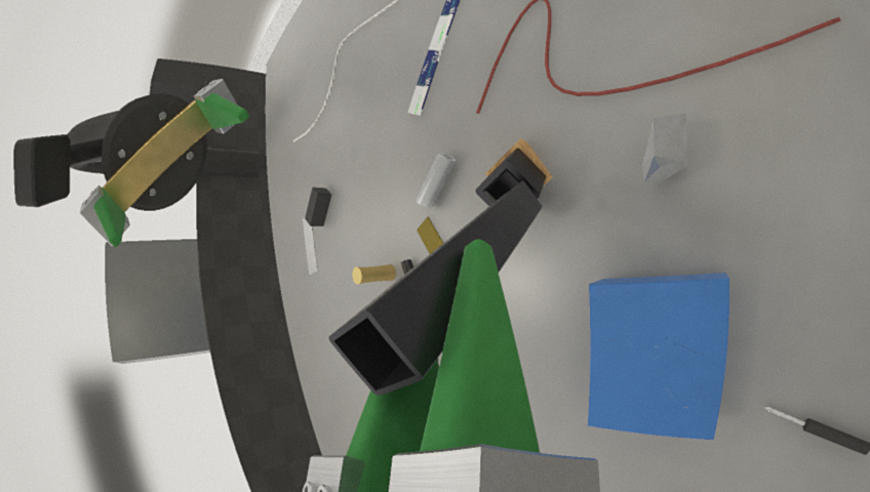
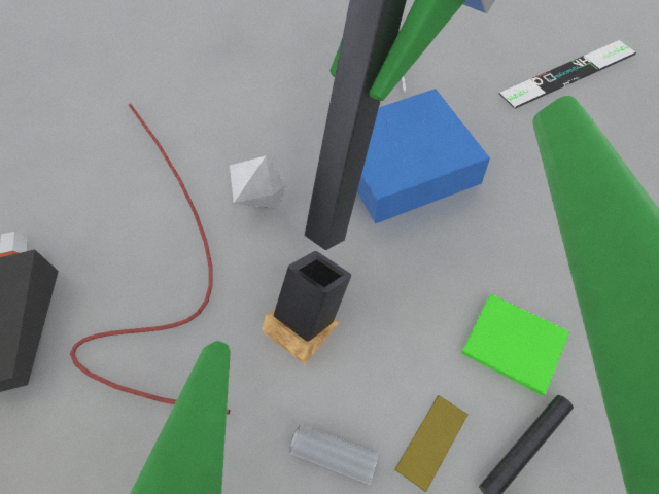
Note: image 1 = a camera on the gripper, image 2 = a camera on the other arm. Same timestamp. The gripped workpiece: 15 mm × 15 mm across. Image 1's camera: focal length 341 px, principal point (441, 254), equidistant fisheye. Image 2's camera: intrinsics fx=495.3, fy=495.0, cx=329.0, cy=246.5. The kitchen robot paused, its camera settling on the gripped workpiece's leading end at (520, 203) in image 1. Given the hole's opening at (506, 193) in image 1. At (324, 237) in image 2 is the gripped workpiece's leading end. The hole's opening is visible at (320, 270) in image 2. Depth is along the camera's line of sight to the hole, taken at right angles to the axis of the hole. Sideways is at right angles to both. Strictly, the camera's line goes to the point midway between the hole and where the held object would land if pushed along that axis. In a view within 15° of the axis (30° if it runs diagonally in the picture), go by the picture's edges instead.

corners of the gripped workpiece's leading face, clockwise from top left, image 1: (498, 199), (523, 180), (543, 207), (517, 225)
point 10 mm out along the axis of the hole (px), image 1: (502, 199)
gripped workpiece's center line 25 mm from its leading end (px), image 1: (506, 218)
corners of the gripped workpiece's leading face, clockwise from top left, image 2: (303, 234), (323, 224), (345, 239), (325, 250)
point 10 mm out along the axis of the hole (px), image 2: (326, 254)
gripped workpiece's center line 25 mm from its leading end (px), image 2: (334, 194)
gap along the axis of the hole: 14 mm
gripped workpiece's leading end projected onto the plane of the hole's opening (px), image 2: (317, 259)
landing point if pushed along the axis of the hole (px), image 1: (525, 193)
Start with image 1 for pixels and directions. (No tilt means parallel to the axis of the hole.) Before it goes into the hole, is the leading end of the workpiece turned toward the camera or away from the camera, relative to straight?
away
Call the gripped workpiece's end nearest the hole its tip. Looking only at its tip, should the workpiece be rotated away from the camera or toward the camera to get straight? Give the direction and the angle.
Toward the camera, 4°
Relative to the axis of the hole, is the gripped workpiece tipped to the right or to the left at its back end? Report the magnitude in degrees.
6° left
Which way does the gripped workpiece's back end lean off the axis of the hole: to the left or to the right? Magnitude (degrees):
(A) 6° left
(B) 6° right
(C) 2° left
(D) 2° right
A
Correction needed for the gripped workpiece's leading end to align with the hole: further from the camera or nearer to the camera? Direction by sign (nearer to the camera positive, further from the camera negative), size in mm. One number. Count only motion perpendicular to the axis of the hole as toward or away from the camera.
-5
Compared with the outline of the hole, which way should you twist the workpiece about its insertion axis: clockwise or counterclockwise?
Twist it counterclockwise.
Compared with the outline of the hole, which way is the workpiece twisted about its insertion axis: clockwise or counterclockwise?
It's twisted clockwise.
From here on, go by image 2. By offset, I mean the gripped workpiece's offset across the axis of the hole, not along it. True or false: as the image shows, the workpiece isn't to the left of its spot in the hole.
False
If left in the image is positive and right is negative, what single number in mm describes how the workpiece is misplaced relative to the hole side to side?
+3 mm
